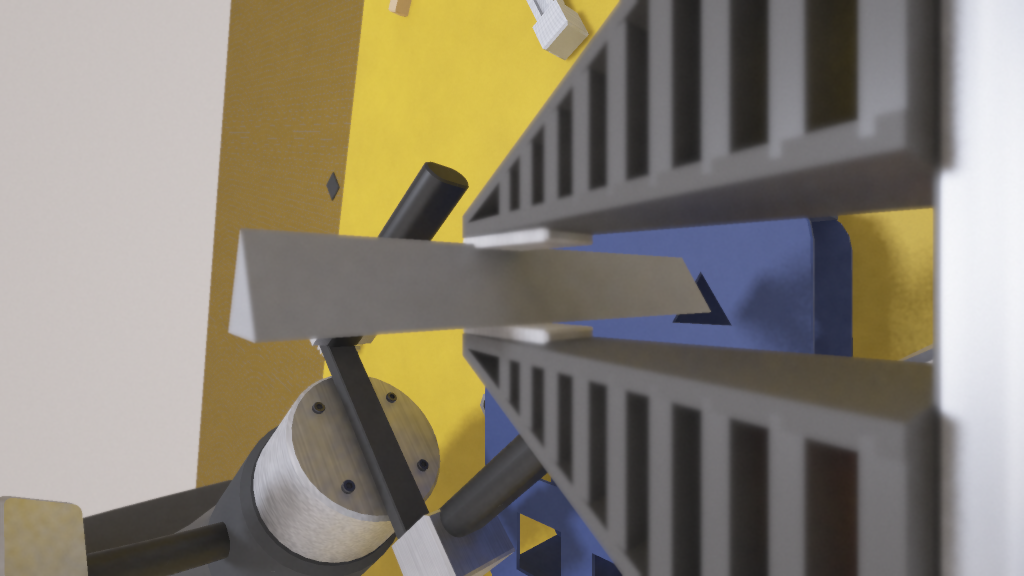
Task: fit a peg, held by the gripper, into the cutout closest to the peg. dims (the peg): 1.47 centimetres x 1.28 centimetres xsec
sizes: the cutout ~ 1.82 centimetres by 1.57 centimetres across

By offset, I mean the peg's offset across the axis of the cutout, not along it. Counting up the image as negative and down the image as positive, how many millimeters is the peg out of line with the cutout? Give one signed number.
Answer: -3.7 mm
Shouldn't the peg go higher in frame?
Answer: No
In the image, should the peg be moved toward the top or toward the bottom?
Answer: Bottom
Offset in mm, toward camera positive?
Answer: 9.3 mm
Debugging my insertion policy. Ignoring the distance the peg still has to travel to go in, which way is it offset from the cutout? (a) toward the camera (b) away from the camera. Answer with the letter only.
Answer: a
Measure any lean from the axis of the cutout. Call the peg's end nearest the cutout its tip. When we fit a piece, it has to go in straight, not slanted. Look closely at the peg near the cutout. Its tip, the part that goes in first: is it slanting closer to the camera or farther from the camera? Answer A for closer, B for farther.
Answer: A
